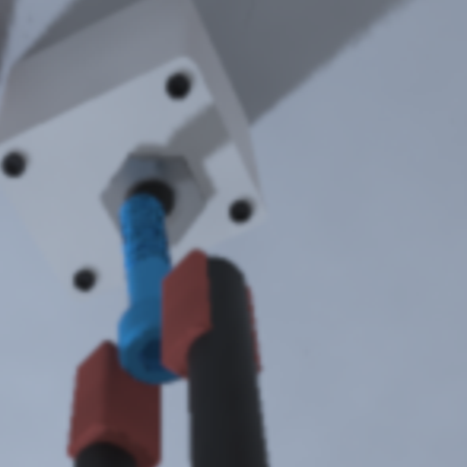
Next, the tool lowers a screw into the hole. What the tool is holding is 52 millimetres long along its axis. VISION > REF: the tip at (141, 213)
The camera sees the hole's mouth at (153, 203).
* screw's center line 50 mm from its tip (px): (160, 350)
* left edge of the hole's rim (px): (130, 203)
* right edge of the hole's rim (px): (176, 203)
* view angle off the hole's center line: 26.3 degrees
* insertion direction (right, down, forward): [-0.02, -0.59, 0.81]
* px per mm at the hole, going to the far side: 4.0
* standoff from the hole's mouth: 0.98 cm
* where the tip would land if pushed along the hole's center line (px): (140, 193)

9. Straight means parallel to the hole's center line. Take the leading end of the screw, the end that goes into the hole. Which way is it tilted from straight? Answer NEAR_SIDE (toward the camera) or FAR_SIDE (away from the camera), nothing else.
NEAR_SIDE

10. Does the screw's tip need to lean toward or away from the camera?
It needs to lean away from the camera.

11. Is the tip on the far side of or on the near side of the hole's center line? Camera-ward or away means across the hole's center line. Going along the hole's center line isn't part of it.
near side

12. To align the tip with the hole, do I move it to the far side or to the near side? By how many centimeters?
far side, 0.25 cm
